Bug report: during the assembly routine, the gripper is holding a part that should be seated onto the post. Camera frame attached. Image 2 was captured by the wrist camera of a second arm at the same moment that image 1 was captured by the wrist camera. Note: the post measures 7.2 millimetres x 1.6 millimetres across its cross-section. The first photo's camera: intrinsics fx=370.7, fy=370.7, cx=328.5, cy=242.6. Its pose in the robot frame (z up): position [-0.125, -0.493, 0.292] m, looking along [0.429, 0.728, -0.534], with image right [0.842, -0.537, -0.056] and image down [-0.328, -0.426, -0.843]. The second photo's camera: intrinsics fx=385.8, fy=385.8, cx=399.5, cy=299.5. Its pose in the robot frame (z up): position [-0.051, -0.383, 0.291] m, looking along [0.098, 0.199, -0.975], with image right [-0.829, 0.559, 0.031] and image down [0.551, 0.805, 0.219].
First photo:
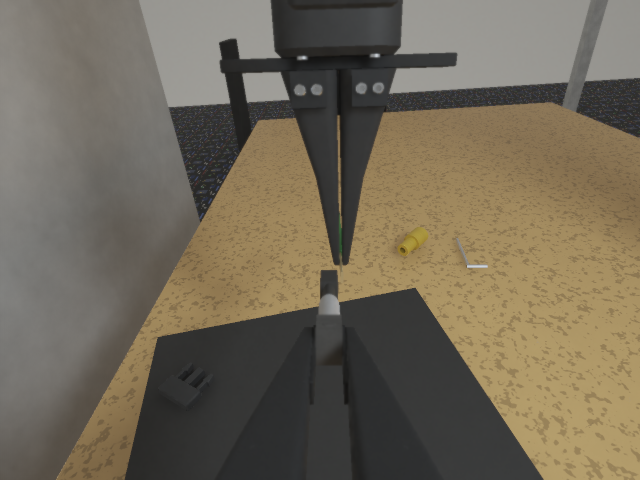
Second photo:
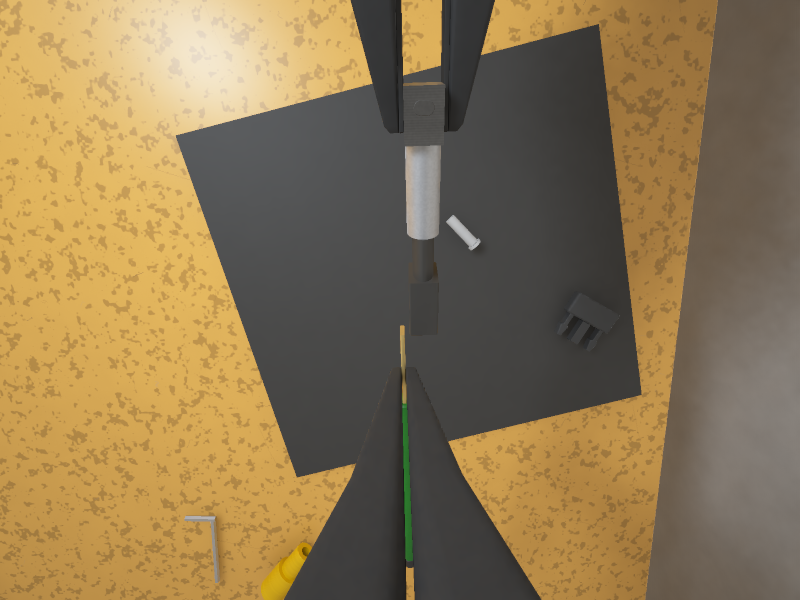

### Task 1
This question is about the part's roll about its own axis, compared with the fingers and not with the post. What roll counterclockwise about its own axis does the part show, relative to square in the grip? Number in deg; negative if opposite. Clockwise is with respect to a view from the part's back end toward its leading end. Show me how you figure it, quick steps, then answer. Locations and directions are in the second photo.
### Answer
Across its leading end, its midline runs from (409, 323) to (436, 322)
Square in the fingers, that would run from (409, 323) to (436, 322)
So it's rolled about 0°
Final answer: 0
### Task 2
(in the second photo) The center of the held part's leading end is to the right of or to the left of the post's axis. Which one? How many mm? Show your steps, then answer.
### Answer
Leading end at (423, 323), post at (402, 330)
Gap along the axis ≈ 1.6 mm
Pushed straight on, it lands at (423, 326)
Its miss has a component of 20.9 px right
Scale that way ≈ 2.75 px/mm
Offset = 20.9 / 2.75 = 7.6 mm
Final answer: 7.6 mm right
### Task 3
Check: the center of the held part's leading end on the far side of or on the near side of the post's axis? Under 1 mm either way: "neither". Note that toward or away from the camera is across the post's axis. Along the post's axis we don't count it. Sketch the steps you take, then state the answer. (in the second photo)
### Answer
The second photo: leading end at (423, 323), post at (402, 330)
The first photo: leading end at (329, 282), post at (341, 277)
Let g be the gap along the axis, d the offset away from the second photo's camera, and s the offset to the right in the second photo
s ≈ 7.6 mm
In the second photo it looks 2.4 mm out along the axis: 0.88 g + 0.48 d - 0.02 s = 2.4
In the first photo it looks 2.1 mm out along the axis: 0.44 g + 0.9 d - 0.08 s = 2.1
Solving: g = 1.7 mm, d = 2.2 mm
Final answer: far side
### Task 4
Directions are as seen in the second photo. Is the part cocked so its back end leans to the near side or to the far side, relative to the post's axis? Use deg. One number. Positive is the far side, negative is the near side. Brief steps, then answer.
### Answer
If it were straight, the part would be seen about 62° from end-on
It's seen about 55° from end-on
Its back end leans 62 - 55 = 7° to the near side, so its leading end points to the far side
Final answer: -7
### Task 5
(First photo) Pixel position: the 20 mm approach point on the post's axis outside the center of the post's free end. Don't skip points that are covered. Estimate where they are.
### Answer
(343, 293)
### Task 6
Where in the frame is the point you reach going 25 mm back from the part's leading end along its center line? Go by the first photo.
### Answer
(329, 298)
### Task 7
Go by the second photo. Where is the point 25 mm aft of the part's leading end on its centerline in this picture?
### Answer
(422, 261)
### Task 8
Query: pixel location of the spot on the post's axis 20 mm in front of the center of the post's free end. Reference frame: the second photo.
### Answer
(400, 278)
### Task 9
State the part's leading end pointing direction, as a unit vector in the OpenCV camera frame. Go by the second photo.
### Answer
[0.03, 0.85, 0.52]
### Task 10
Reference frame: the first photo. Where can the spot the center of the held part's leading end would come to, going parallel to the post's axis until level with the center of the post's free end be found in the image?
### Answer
(329, 281)
